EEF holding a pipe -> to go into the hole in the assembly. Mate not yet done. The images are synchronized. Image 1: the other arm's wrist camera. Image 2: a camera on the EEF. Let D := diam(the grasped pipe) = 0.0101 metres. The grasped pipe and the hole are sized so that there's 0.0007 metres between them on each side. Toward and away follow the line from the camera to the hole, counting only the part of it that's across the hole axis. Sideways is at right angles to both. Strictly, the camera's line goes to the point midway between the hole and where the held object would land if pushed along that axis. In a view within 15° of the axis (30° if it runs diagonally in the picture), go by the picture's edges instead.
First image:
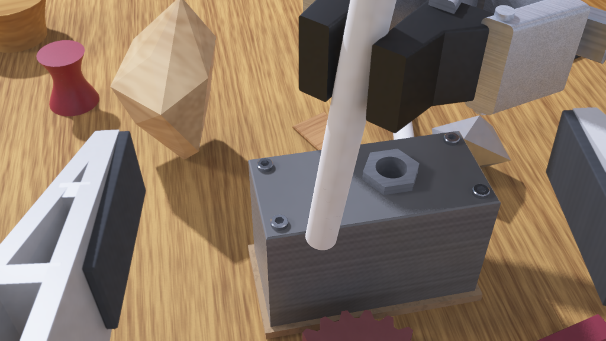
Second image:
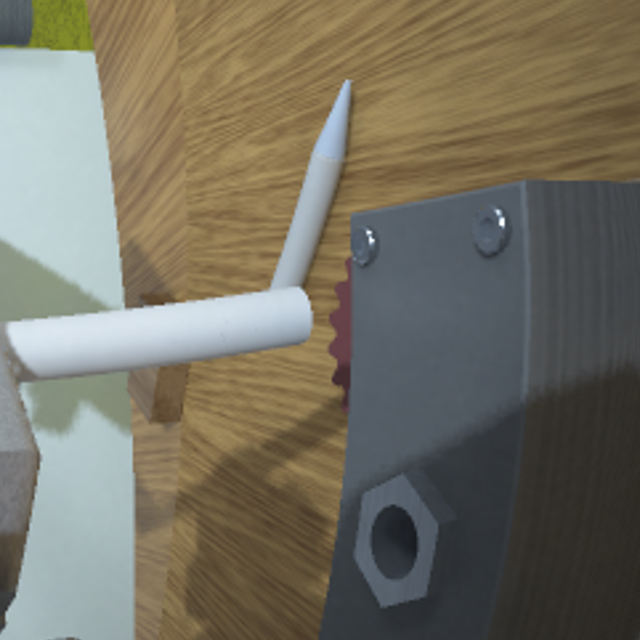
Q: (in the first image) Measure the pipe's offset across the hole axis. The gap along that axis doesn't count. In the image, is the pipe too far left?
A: Yes
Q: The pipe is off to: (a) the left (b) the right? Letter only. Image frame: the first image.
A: a
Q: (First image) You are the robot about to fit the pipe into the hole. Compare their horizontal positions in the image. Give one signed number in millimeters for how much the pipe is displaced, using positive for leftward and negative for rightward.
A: +21.6 mm
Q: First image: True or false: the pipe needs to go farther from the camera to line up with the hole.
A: True
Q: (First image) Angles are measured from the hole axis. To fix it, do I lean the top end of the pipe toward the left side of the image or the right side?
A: Left side
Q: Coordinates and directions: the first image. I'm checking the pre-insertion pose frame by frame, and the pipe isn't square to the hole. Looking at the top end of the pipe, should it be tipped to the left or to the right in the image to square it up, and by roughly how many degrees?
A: To the left, about 7°
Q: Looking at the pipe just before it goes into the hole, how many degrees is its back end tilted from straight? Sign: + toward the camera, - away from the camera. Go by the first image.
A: +3°
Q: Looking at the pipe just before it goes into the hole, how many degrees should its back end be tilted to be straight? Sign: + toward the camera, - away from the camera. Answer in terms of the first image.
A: -3°
